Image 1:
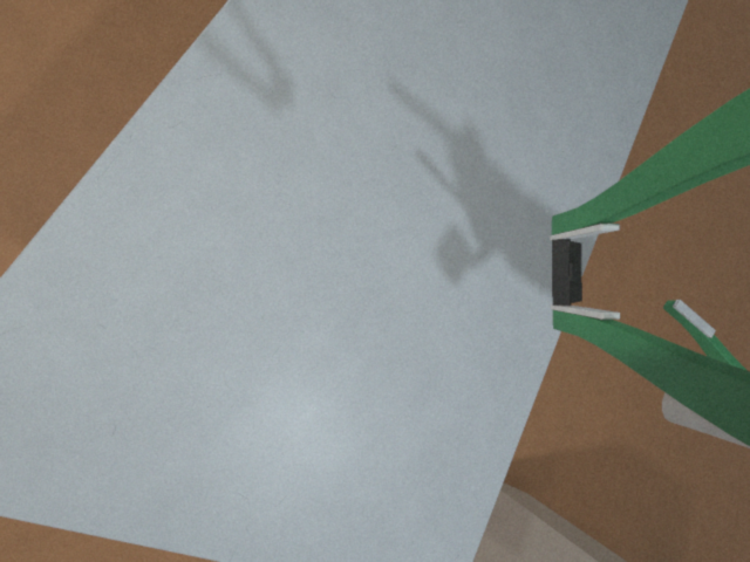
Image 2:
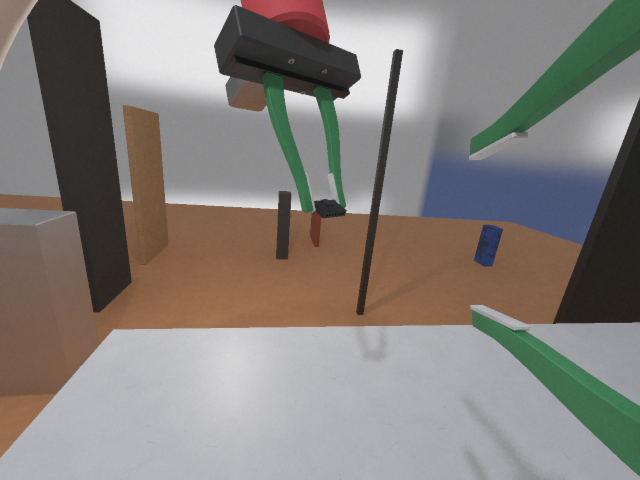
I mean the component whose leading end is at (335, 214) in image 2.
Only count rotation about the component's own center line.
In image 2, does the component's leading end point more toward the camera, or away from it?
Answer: toward
